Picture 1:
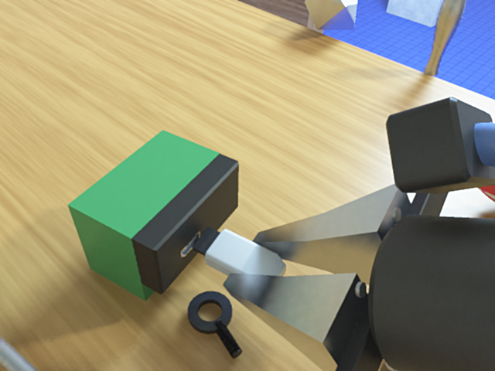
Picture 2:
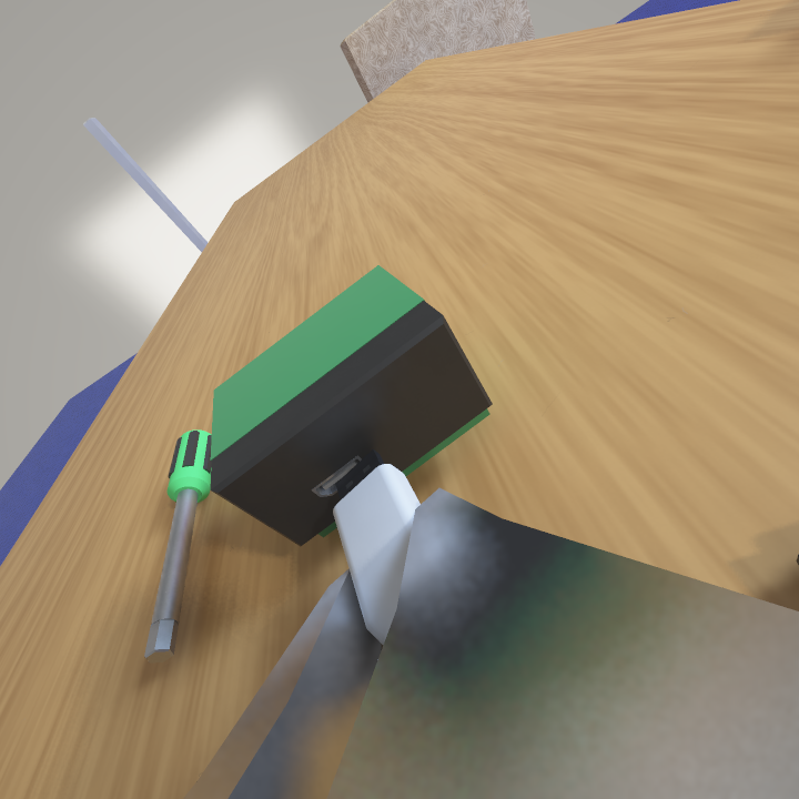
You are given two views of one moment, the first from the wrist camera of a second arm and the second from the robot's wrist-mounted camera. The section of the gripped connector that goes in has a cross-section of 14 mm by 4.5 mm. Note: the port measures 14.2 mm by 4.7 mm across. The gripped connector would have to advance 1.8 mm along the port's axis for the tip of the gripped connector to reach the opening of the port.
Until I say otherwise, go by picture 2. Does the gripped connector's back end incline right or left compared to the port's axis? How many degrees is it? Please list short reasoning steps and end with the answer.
Leading end at (359, 469)
30 mm back along its center line: (397, 562)
If it were straight, that would be at (398, 562)
The difference has a component of 0.7 px left
At about 4.87 px/mm, that's 0.7 / 4.87 = 0.1 mm
Its back end leans asin(0.1 / 30) = 0° that way
Answer: 0°
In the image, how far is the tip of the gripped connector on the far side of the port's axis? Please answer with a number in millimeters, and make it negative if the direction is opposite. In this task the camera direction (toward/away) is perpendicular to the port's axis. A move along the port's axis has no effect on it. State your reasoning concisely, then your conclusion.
Picture 2: leading end at (359, 469), port at (341, 478)
Picture 1: leading end at (200, 238), port at (190, 245)
Let g be the gap along the axis, d the offset away from picture 2's camera, and s the offset to the right in picture 2
s ≈ 5.4 mm
In picture 2 it looks -0.5 mm out along the axis: 0.69 g + 0.72 d - 0.03 s = -0.5
In picture 1 it looks -5.0 mm across the axis (down is positive): 0.79 d - 0.62 s = -5.0
Solving: g = 1.7 mm, d = -2.1 mm
Answer: -2.1
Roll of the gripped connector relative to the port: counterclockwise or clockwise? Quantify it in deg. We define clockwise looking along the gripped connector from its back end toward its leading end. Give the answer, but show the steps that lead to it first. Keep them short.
Across its leading end, its midline runs from (340, 486) to (378, 452)
Matched to the port, that would run from (338, 485) to (380, 454)
So it's rolled about 8° counterclockwise
Answer: Counterclockwise, 8°
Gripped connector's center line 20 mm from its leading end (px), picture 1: (234, 255)
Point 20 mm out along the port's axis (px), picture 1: (224, 262)
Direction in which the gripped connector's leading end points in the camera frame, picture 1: [-0.86, -0.37, 0.36]
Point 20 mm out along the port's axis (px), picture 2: (361, 535)
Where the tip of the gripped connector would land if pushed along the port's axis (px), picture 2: (357, 465)
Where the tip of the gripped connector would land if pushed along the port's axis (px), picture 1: (197, 237)
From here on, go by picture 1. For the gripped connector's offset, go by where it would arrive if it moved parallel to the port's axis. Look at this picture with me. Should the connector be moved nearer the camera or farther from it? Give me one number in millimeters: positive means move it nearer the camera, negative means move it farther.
+2.9 mm
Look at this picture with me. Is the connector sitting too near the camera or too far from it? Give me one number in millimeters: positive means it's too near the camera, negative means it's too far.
-2.9 mm
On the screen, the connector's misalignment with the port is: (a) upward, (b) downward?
(a) upward
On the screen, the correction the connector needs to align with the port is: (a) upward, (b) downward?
(b) downward
